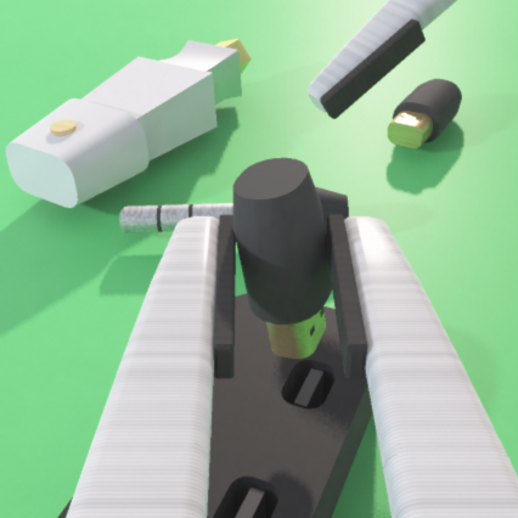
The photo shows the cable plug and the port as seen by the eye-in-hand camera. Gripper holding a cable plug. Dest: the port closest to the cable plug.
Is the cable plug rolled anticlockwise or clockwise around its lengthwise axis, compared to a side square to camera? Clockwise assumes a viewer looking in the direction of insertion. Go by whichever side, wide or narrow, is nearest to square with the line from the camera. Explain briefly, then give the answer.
Across its tip, its midline runs from [278, 334] to [320, 340]
Square to the camera, that would run from [277, 341] to [321, 333]
So it's rolled about 27° clockwise
Answer: Clockwise
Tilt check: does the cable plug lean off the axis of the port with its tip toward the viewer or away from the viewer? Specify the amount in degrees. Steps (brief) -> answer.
If it were straight, the cable plug would be seen about 47° from end-on
It's seen about 50° from end-on
Its upper end leans 50 - 47 = 3° away from the viewer, so its tip points toward the viewer
Answer: Toward, 3°
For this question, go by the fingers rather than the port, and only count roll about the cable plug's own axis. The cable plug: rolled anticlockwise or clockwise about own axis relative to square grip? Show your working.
Across its tip, its midline runs from [278, 334] to [320, 340]
Square in the fingers, that would run from [276, 340] to [321, 334]
So it's rolled about 24° clockwise
Answer: Clockwise
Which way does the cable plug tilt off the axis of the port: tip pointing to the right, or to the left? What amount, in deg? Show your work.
Tip at [299, 337]
20 mm back along its center line: [280, 233]
If it were straight, that would be at [296, 236]
The difference has a component of 15.4 px to the left
At about 6.72 px/mm, that's 15.4 / 6.72 = 2.3 mm
Its upper end leans asin(2.3 / 20) = 7° that way, so its tip points to the right
Answer: Right, 7°
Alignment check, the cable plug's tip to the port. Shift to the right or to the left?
Right
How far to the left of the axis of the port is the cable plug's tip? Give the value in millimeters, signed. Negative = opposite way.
1.4
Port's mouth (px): [308, 383]
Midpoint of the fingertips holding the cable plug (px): [281, 228]
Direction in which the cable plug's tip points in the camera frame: [0.17, 0.88, 0.44]
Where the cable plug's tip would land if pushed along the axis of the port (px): [300, 384]
